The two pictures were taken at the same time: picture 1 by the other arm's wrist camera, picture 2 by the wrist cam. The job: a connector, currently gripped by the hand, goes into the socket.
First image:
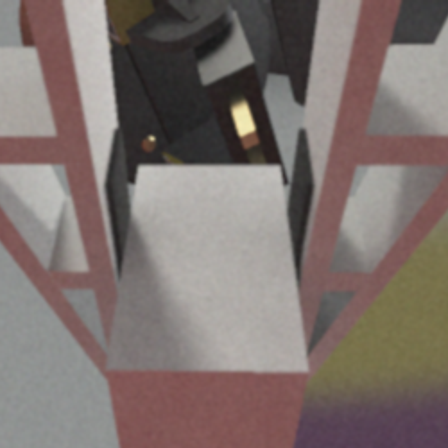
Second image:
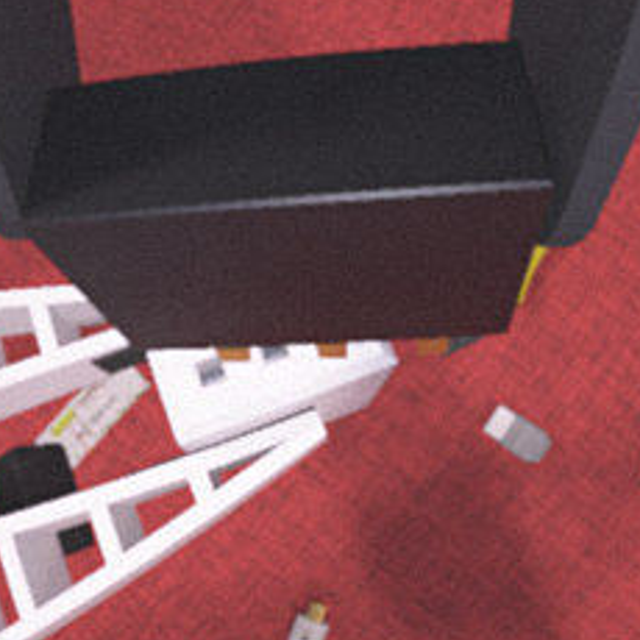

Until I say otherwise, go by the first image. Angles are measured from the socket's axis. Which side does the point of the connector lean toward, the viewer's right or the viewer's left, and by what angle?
The viewer's right, 8°

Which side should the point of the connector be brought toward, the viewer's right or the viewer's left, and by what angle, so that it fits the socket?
The viewer's left, 8°

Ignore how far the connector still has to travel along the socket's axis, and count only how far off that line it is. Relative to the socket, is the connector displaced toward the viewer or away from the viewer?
Away from the viewer

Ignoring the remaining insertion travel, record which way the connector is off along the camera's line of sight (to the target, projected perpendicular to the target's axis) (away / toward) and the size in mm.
Away, 4.8 mm

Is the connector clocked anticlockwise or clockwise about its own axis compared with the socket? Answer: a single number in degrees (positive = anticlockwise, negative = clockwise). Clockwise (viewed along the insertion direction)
-21

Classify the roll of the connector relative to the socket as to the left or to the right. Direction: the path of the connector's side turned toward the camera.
left

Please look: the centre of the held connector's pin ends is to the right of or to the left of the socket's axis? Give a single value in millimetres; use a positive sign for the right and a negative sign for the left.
+11.6

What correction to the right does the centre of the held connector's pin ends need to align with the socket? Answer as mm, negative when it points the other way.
-11.6

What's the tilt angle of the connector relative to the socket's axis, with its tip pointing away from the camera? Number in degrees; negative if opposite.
+8

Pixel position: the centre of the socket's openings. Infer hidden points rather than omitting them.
(215, 265)

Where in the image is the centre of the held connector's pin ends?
(263, 180)

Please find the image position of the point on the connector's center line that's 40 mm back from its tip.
(235, 94)

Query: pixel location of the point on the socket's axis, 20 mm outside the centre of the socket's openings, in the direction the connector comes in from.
(215, 211)

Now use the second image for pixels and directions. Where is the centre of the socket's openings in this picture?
(273, 346)

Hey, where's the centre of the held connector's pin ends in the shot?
(333, 345)

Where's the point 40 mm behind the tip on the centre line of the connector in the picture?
(281, 159)

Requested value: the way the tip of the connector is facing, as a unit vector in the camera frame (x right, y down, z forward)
[0.20, 0.46, 0.87]

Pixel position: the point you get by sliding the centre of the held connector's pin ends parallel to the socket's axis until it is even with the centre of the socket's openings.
(317, 400)

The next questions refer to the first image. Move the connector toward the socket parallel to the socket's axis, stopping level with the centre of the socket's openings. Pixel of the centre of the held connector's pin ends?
(273, 280)

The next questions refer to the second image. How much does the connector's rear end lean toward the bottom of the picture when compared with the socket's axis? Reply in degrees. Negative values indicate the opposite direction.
-6

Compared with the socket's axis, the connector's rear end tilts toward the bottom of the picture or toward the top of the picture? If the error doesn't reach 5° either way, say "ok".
up
